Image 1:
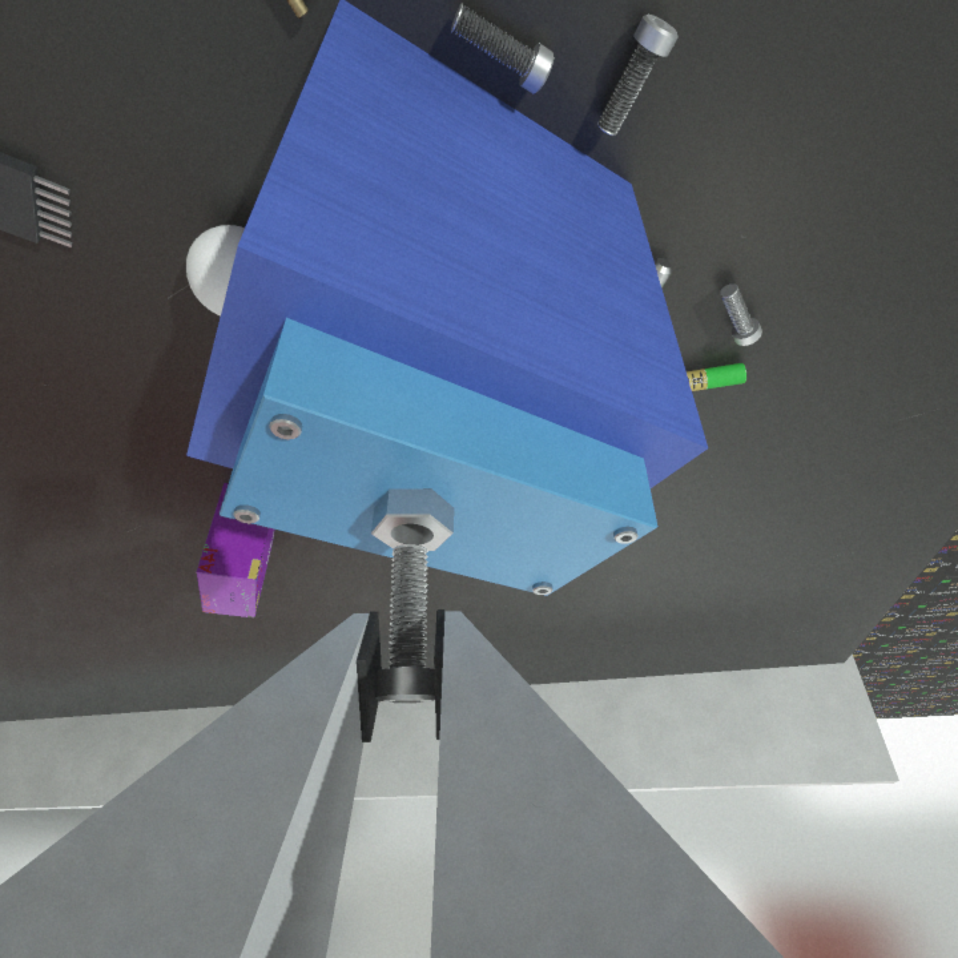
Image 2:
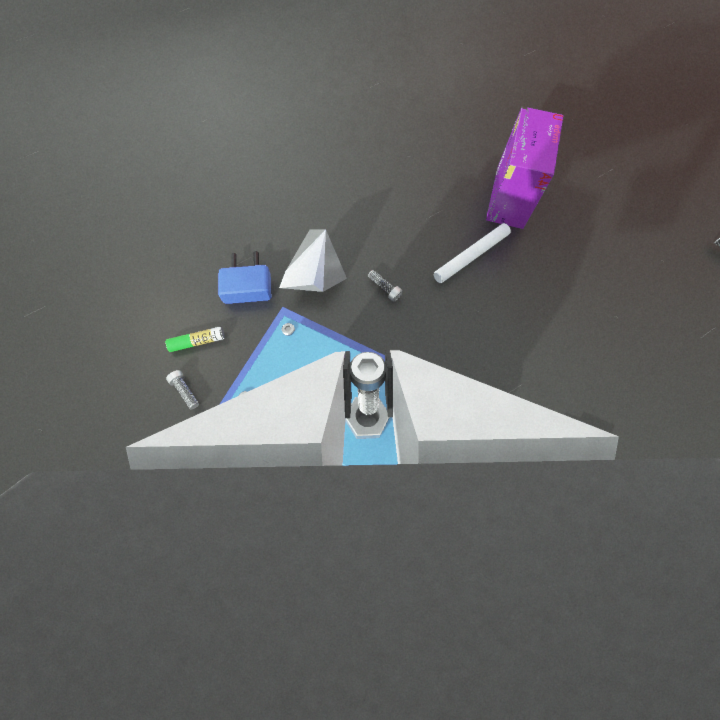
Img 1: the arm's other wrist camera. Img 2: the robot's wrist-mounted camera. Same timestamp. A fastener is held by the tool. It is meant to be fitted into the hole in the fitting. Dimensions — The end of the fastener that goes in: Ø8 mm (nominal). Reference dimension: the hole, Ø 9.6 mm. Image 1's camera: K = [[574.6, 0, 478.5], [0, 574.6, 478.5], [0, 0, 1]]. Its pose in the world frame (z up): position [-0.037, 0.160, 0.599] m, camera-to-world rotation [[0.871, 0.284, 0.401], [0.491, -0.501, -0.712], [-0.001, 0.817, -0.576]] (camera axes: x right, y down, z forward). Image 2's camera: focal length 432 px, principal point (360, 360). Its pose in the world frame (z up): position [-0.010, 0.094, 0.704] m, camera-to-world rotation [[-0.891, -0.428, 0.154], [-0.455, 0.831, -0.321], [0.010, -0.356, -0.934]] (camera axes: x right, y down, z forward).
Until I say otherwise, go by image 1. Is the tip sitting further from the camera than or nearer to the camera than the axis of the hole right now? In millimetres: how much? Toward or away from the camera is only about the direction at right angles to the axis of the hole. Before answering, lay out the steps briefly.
Image 1: tip at (410, 549), hole at (412, 534)
Image 2: tip at (368, 405), hole at (367, 415)
Let g be the gap along the axis, d the offset away from image 1's camera, and s the offset to the right in image 1
s ≈ -0.2 mm
In image 1 it looks 3.3 mm out along the axis: 0.87 g + 0.49 d = 3.3
In image 2 it looks 3.7 mm out along the axis: 0.24 g + 0.97 d - 0.02 s = 3.7
Solving: g = 1.9 mm, d = 3.3 mm
So: 3.3 mm further

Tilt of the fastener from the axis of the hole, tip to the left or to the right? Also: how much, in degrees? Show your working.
Tip at (410, 549)
30 mm back along its center line: (406, 691)
If it were straight, that would be at (399, 686)
The difference has a component of 8.0 px to the right
At about 5.09 px/mm, that's 8.0 / 5.09 = 1.6 mm
Its tail end leans asin(1.6 / 30) = 3° that way, so its tip points to the left
So: 3° left

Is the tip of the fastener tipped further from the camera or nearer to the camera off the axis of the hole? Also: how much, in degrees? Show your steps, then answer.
If it were straight, the fastener would be seen about 62° from end-on
It's seen about 71° from end-on
Its tail end leans 71 - 62 = 9° further from the camera, so its tip points nearer to the camera
So: 9° nearer

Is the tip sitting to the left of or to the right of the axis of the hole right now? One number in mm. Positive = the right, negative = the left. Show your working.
Tip at (410, 549), hole at (412, 534)
Gap along the axis ≈ 1.9 mm
Pushed straight in, it lands at (410, 542)
Its miss has a component of 0.8 px to the left
Scale that way ≈ 4.5 px/mm
Offset = 0.8 / 4.5 = 0.2 mm
So: -0.2

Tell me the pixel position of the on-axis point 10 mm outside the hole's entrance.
(408, 576)

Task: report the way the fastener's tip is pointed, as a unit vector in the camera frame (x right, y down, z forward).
[-0.03, -0.90, 0.43]

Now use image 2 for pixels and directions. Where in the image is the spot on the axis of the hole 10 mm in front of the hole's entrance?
(368, 409)

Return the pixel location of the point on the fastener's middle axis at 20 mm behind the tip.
(368, 382)

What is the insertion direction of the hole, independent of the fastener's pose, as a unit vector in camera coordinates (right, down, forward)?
[-0.01, 0.36, 0.93]

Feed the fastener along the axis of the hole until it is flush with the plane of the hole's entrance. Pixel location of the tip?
(368, 407)
